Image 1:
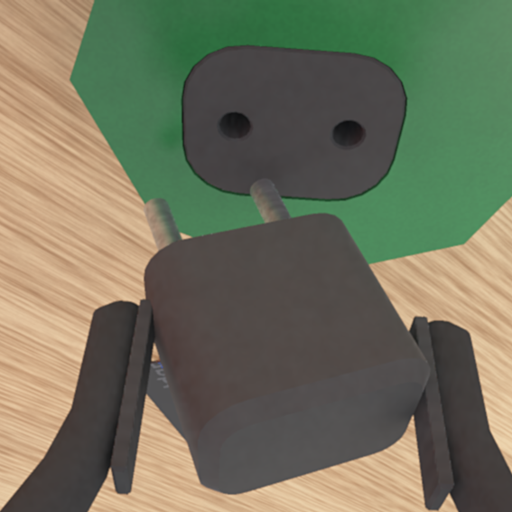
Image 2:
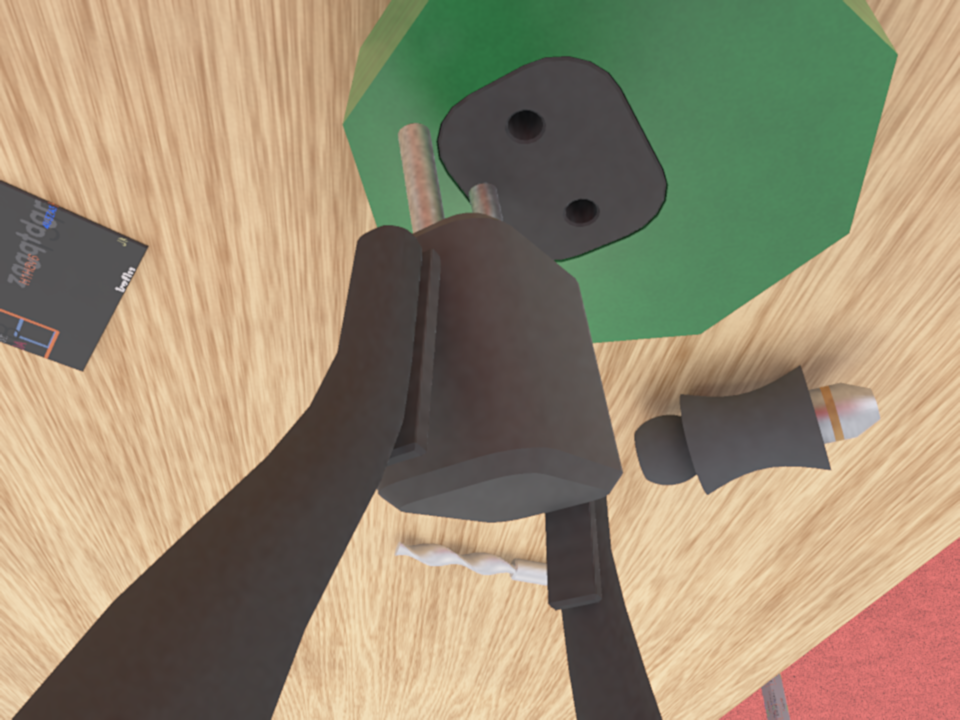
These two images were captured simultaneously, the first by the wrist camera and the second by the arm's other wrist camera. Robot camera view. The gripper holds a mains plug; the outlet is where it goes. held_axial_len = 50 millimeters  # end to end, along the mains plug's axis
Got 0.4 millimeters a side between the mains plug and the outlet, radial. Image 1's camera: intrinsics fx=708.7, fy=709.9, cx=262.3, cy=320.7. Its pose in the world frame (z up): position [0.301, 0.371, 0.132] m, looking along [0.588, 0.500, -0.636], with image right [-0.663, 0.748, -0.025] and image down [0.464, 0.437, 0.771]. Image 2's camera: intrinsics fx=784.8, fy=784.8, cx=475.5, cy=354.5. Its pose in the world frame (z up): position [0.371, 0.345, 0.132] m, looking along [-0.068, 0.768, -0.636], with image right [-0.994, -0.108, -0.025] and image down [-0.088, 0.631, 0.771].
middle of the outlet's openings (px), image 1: (291, 130)
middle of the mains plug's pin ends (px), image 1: (209, 196)
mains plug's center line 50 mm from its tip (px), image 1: (319, 439)
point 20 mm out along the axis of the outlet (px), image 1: (291, 211)
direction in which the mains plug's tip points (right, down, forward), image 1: [-0.34, -0.74, 0.58]
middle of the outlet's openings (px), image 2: (554, 172)
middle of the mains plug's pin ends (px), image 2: (450, 161)
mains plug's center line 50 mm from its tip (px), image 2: (511, 499)
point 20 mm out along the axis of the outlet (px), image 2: (560, 261)
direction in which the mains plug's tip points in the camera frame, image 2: [-0.16, -0.92, 0.36]
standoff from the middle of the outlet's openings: 5.7 mm
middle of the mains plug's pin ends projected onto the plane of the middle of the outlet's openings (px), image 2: (451, 138)
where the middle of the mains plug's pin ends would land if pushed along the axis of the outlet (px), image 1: (211, 175)

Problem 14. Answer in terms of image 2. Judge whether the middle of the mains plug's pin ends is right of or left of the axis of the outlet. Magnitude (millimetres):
left, 15.8 mm

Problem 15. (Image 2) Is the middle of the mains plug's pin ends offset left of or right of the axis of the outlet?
left

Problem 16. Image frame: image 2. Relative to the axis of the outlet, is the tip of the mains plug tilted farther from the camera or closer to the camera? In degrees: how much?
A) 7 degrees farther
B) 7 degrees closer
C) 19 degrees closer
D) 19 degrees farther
C

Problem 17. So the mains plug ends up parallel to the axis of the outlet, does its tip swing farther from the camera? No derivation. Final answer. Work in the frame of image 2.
yes

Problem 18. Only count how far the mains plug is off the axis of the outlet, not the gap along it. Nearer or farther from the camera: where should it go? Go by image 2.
farther

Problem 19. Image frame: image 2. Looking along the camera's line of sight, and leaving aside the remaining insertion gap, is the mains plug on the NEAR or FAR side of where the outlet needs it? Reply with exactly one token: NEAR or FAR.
NEAR

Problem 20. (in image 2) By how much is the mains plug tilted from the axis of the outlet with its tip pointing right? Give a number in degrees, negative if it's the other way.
-10

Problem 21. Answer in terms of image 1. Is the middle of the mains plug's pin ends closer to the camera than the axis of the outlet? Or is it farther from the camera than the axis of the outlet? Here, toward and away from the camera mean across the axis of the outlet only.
farther

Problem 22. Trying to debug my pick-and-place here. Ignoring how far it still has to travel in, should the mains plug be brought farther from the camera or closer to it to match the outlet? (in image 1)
Closer
